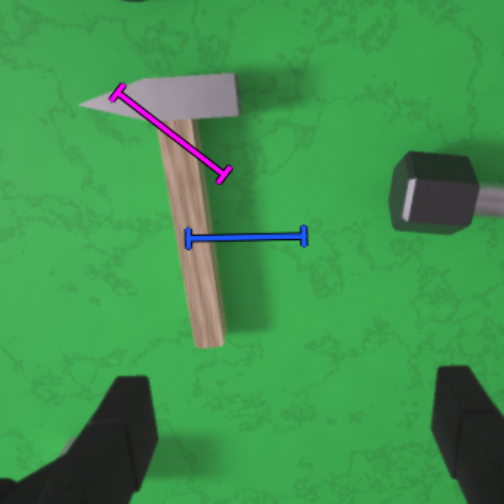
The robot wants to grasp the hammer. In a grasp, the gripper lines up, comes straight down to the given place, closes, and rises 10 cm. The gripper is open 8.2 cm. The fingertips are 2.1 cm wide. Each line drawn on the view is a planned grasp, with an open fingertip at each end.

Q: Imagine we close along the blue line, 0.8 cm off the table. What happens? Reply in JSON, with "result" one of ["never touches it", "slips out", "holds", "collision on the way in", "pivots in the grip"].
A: {"result": "collision on the way in"}
